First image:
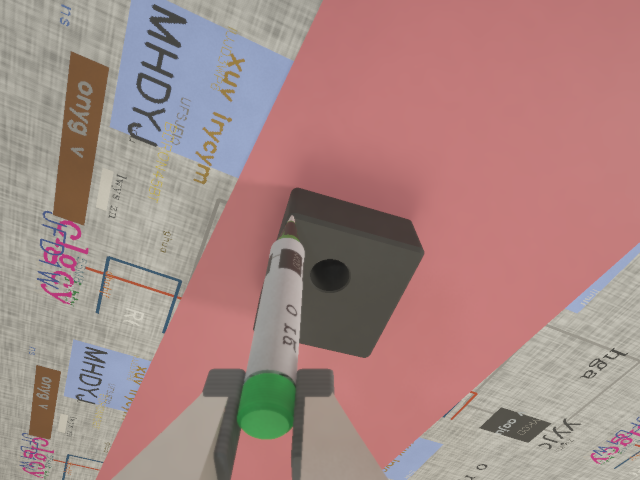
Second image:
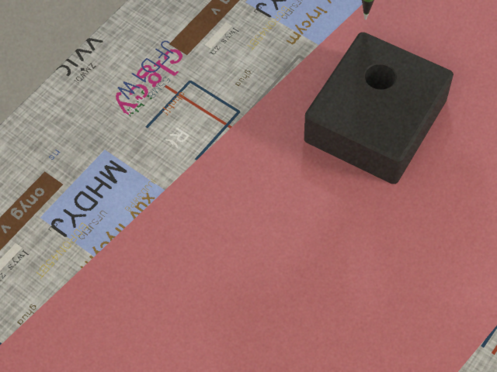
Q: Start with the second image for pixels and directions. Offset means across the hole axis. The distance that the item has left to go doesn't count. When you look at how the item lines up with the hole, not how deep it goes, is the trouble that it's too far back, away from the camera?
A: Yes
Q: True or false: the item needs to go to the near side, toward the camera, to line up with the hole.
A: True
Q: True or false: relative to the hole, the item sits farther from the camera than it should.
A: True
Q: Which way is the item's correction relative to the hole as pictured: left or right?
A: Right
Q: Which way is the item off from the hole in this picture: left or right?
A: left
